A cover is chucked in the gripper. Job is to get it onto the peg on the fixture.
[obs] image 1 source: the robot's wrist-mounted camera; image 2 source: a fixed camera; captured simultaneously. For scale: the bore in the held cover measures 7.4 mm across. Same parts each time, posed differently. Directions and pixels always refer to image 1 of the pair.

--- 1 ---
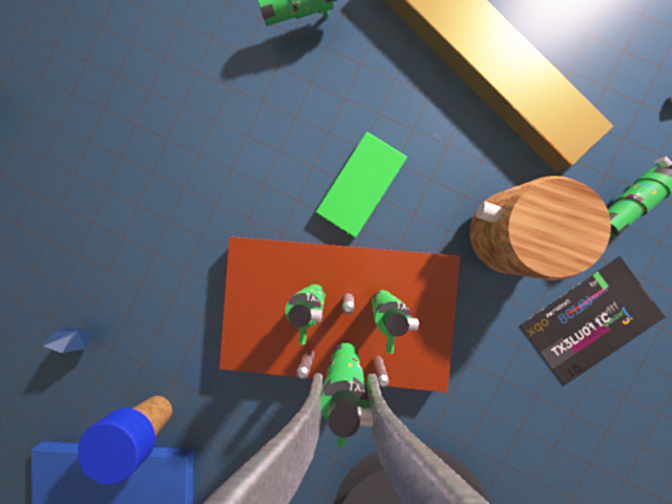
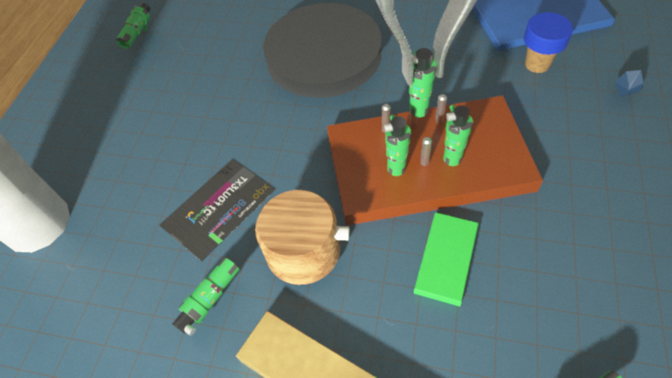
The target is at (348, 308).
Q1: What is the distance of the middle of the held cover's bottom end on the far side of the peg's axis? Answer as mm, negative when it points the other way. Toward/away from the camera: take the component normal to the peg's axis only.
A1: 26

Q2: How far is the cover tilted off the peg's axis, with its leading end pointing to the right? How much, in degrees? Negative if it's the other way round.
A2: 0

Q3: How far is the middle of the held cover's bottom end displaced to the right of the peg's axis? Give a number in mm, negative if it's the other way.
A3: -1

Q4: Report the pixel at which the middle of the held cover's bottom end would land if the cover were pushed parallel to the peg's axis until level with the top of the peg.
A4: (345, 352)

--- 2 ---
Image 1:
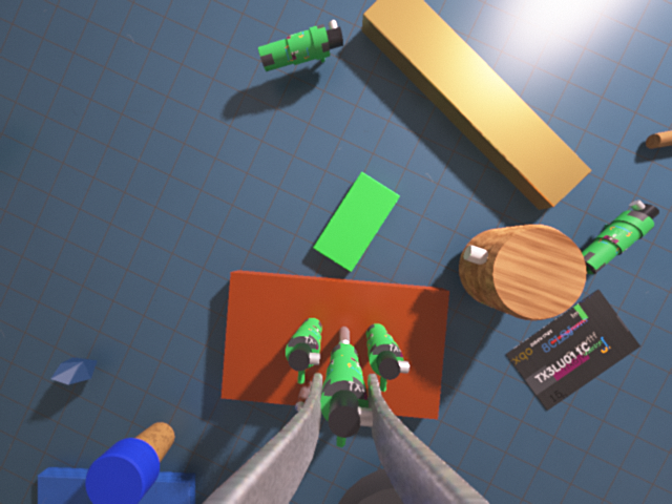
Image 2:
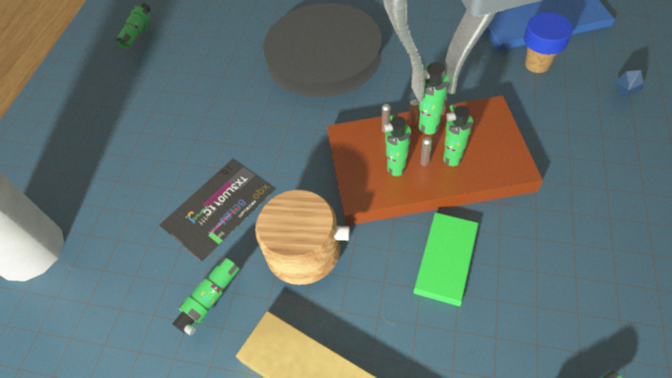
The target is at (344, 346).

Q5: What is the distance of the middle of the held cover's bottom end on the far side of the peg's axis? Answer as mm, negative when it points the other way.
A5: 0

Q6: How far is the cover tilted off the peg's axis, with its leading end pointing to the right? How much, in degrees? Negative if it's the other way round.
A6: 0

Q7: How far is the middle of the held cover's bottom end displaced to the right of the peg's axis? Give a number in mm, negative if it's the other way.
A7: 0

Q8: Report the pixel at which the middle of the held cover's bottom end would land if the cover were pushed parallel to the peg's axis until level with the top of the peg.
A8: (344, 346)

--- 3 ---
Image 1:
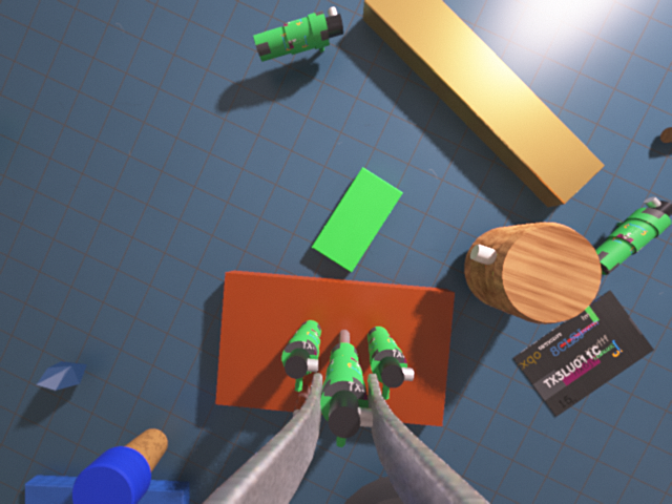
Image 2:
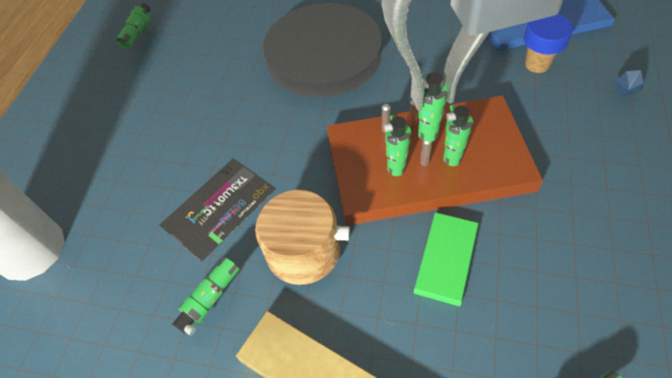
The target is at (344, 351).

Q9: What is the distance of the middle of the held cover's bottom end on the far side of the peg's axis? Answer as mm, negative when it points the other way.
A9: 0

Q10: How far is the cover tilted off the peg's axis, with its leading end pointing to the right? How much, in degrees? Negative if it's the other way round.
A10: 0

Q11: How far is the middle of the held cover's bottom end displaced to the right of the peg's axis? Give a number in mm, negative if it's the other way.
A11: 0

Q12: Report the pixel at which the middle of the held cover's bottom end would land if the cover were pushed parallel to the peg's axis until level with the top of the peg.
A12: (344, 351)

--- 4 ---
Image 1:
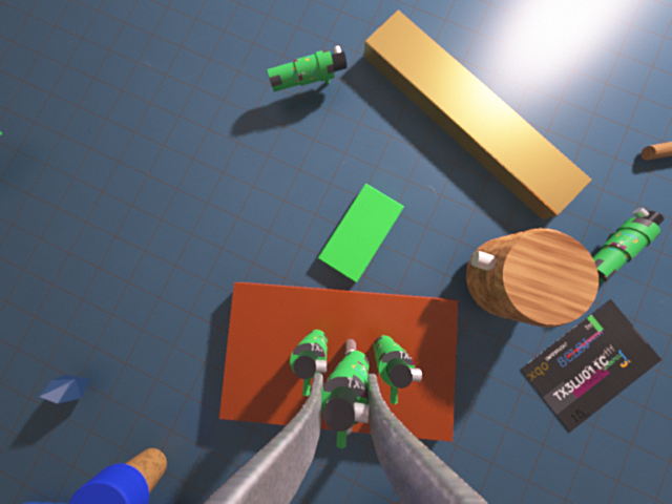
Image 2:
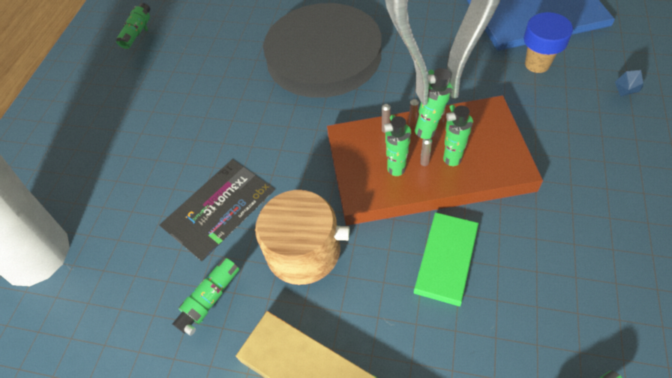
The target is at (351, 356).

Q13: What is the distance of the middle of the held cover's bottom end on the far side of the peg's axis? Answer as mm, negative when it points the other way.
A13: 2

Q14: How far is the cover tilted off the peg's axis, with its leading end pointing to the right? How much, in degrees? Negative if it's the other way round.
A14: 8

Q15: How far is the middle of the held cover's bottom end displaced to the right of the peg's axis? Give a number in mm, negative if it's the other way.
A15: 2

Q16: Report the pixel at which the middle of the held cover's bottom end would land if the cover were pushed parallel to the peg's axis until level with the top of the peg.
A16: (354, 360)

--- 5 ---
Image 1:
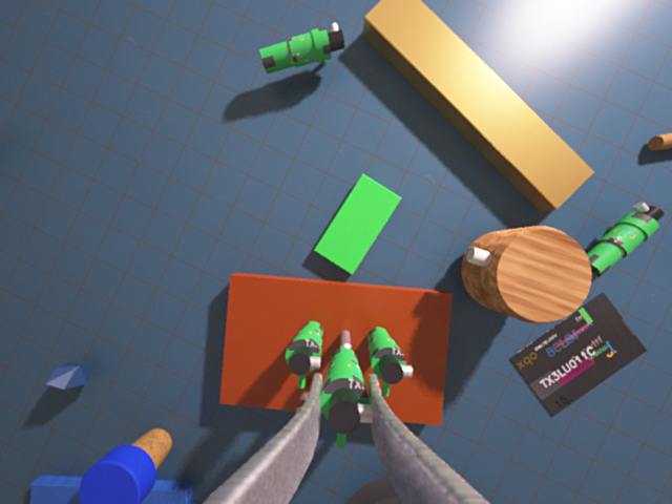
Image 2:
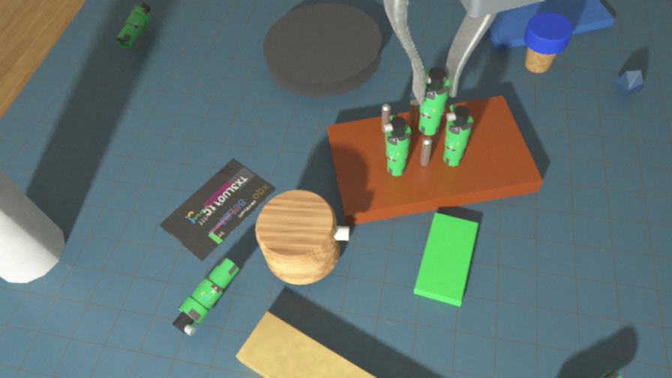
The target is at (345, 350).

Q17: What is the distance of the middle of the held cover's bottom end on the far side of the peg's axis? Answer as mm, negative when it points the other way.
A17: 2

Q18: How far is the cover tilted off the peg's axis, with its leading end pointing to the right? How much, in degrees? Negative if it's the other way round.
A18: 0

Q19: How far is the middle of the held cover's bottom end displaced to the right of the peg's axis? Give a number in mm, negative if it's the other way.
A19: -1

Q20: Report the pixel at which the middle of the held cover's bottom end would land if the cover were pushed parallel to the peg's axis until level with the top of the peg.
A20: (344, 353)

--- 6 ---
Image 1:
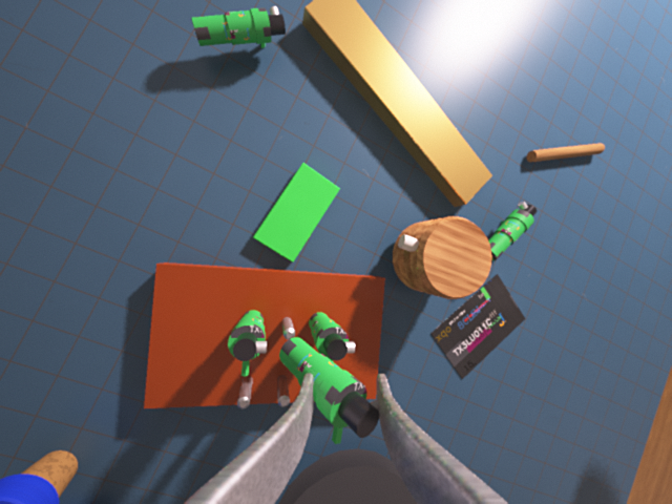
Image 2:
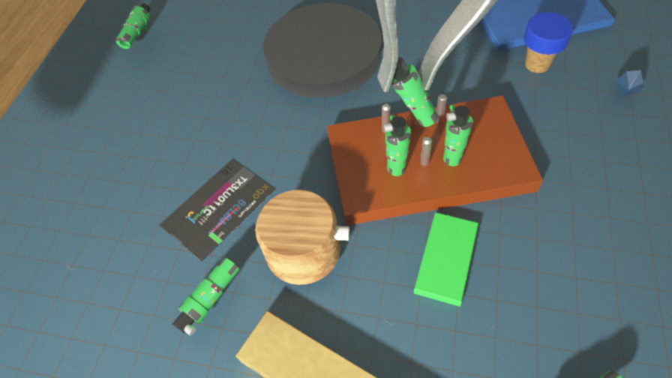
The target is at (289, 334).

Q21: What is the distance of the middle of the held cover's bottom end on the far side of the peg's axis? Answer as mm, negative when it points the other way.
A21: 2

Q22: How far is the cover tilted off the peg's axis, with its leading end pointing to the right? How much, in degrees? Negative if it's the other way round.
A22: -21

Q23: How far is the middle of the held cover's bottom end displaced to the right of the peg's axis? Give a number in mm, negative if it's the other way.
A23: 0

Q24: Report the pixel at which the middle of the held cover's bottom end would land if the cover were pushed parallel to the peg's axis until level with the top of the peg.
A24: (289, 338)
